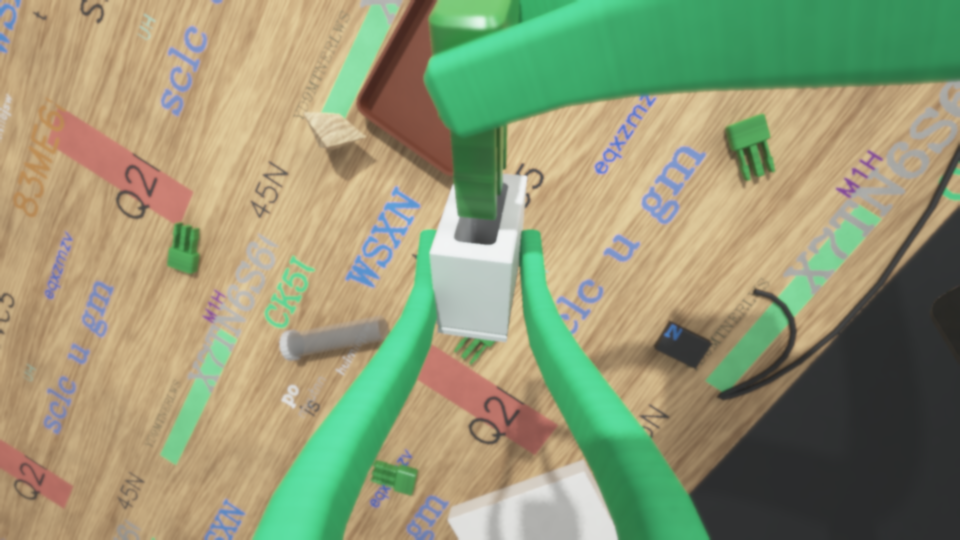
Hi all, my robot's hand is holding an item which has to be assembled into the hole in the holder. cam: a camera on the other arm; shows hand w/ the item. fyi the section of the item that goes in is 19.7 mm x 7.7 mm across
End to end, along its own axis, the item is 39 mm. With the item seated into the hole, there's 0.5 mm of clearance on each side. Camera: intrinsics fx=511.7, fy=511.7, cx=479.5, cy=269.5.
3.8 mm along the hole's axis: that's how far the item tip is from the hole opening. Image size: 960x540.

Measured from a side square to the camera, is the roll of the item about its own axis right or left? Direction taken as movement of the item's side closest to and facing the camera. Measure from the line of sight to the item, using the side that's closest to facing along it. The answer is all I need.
Left
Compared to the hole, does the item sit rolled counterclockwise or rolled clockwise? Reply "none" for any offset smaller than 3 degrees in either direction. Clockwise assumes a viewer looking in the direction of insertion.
none
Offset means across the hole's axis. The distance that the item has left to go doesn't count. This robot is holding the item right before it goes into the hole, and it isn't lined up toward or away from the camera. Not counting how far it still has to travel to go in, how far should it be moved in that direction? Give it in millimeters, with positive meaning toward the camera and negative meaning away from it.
+2 mm
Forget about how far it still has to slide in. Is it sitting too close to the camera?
No
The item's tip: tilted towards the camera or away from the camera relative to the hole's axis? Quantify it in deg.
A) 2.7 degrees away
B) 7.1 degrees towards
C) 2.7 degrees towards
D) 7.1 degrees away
A
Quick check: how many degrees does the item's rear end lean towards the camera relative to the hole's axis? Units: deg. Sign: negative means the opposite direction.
2.7
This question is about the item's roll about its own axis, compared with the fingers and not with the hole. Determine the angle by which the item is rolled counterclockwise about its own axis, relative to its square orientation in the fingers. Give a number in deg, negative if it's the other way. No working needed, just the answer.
-0.1
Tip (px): [483, 189]
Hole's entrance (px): [482, 210]
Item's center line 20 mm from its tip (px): [480, 102]
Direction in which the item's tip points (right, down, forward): [0.03, 0.66, 0.75]
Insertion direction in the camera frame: [0.00, 0.69, 0.72]
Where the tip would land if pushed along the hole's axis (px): [483, 203]
